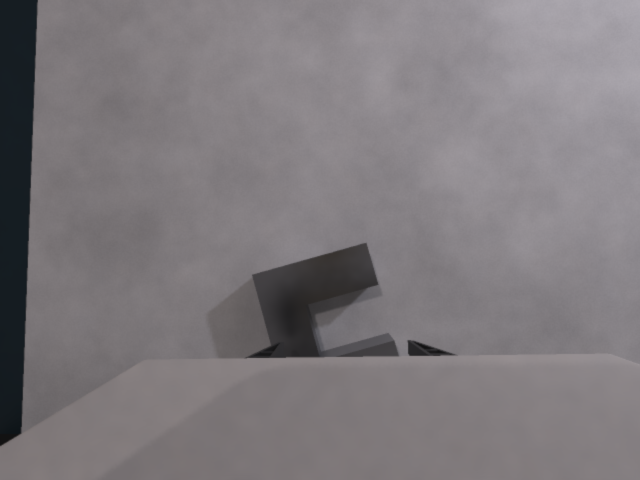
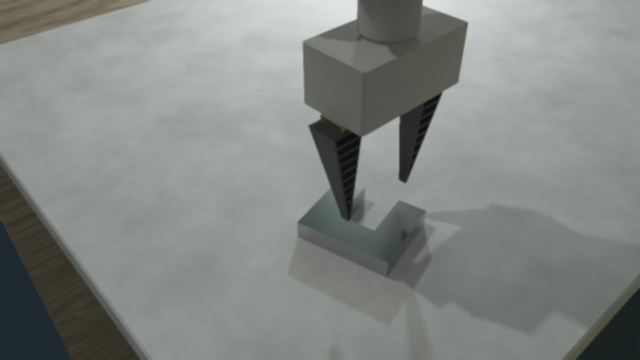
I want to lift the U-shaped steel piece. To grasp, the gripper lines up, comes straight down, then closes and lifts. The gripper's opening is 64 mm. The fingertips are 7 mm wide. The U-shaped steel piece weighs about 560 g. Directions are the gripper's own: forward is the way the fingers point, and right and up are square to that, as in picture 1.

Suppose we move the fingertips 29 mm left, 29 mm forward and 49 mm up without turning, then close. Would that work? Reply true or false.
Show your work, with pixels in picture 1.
Open fingertips: (242, 254) and (346, 252)
Their height above the table: 6 mm
Way in: a finger hits the U-shaped steel piece at (352, 246).
Answer: false

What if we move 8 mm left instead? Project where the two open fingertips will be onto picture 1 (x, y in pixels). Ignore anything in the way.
(268, 349) and (391, 348)

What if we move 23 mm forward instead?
(288, 336) and (397, 335)
